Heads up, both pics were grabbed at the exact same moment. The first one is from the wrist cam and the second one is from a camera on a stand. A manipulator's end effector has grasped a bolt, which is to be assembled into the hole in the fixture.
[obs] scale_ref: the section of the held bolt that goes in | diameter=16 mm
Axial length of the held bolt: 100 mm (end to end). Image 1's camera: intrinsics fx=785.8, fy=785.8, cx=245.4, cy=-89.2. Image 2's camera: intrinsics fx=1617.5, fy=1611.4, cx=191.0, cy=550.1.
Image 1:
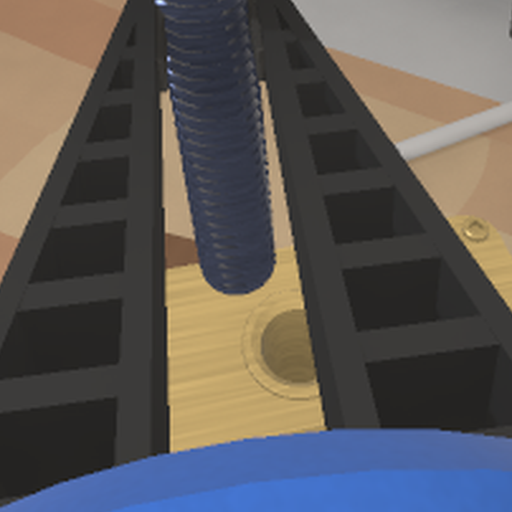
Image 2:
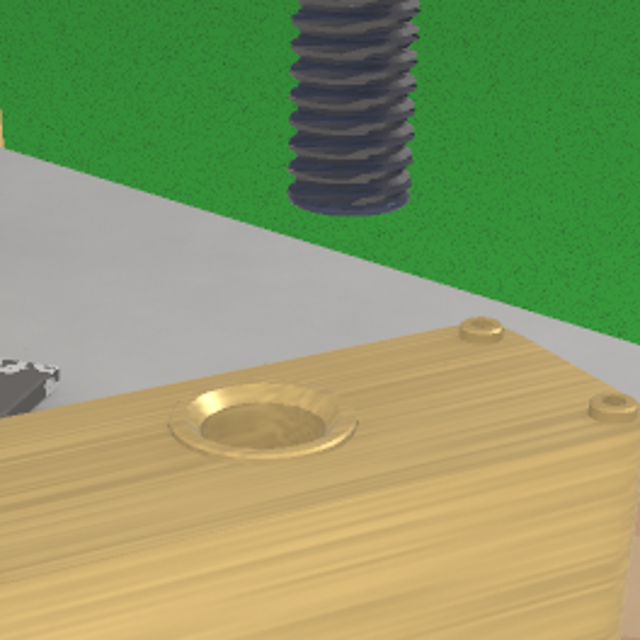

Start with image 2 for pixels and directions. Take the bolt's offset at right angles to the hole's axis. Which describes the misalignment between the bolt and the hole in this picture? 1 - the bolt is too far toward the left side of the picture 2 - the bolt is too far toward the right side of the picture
2
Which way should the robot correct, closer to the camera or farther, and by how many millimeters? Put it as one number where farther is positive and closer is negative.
-4 mm
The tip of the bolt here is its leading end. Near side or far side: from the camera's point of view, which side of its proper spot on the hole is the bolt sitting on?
Far side
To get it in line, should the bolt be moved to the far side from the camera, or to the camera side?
To the camera side, 4 mm.
